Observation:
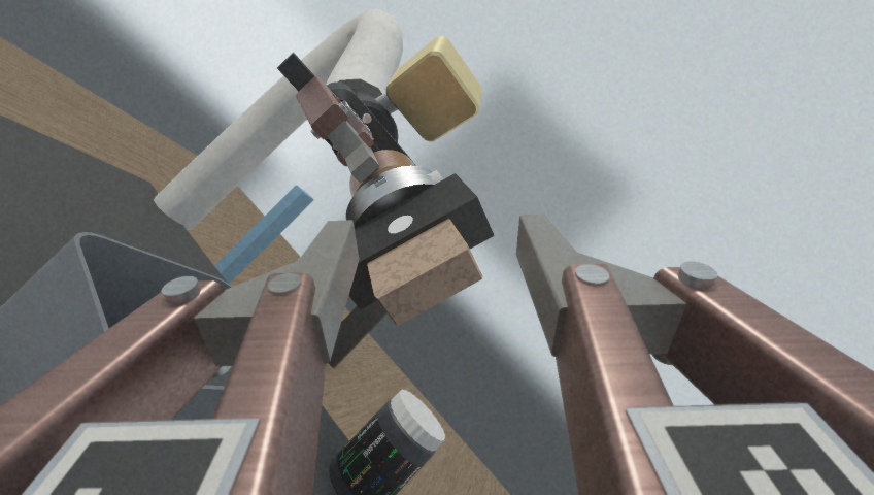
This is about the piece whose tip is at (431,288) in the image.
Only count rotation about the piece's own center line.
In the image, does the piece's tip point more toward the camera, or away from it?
toward
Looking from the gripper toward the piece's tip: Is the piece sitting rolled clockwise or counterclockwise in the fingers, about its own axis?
counterclockwise
